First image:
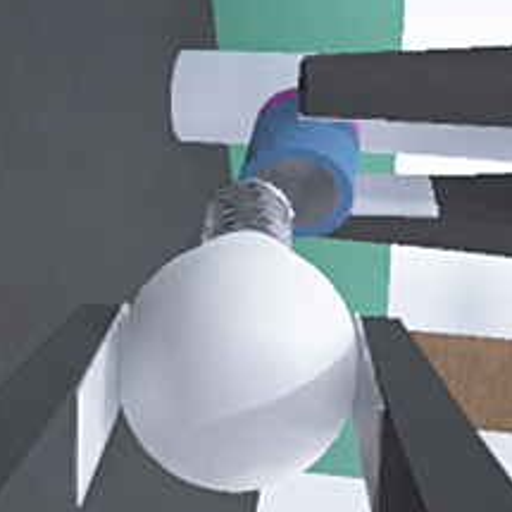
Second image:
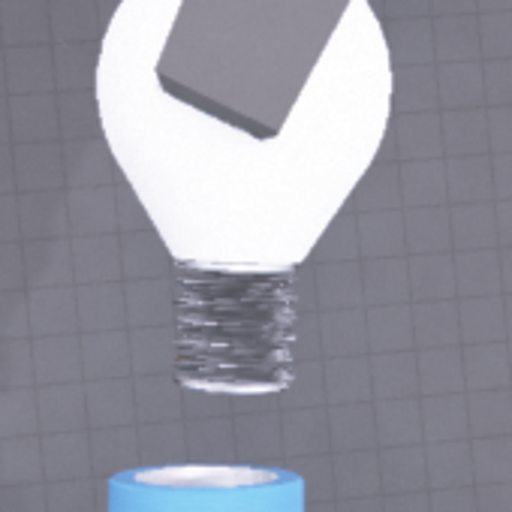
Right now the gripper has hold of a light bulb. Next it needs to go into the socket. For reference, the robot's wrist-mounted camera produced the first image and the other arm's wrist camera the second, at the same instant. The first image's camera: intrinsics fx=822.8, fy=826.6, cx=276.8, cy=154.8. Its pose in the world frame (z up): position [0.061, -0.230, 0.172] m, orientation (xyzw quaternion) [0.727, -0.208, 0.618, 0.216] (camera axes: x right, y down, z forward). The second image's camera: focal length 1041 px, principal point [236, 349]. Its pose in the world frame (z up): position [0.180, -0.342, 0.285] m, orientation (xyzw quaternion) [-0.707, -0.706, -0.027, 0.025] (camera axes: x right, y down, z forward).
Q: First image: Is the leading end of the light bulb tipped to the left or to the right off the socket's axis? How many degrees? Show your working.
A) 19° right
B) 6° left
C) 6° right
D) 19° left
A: Leading end at [249, 211]
50 mm back along its center line: [233, 418]
If it were straight, that would be at [193, 423]
The difference has a component of 38.2 px to the right
At about 6.77 px/mm, that's 38.2 / 6.77 = 5.6 mm
Its back end leans asin(5.6 / 50) = 6° that way, so its leading end points to the left
Answer: B

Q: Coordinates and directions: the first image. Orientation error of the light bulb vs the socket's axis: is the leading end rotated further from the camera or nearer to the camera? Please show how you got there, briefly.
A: If it were straight, the light bulb would be seen about 40° from end-on
It's seen about 37° from end-on
Its back end leans 40 - 37 = 3° nearer to the camera, so its leading end points further from the camera
Answer: Further

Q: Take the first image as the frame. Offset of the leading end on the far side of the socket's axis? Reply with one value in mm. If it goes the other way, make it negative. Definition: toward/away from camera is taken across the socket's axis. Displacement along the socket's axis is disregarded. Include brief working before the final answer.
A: The first image: leading end at [249, 211], socket at [295, 193]
The second image: leading end at [232, 384], socket at [206, 476]
Let g be the gap along the axis, d the offset away from the first image's camera, and s the offset to the right in the first image
s ≈ -8.3 mm
In the first image it looks 5.1 mm out along the axis: 0.62 g + 0.78 d + 0.03 s = 5.1
In the second image it looks 12.4 mm out along the axis: 0.99 g + 0.02 d - 0.13 s = 12.4
Solving: g = 11.5 mm, d = -2.3 mm
Answer: -2.3

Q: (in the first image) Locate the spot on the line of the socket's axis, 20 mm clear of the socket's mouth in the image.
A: [282, 258]

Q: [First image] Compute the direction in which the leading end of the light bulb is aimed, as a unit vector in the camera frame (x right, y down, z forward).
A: [0.02, -0.55, 0.84]

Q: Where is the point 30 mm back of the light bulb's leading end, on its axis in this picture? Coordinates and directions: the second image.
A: [241, 160]

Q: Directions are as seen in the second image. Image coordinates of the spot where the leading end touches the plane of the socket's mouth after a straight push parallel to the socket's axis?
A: [232, 468]

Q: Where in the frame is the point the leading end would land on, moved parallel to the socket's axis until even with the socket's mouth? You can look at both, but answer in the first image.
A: [258, 176]

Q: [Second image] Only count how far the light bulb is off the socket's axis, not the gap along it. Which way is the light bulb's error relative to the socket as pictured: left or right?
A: Right
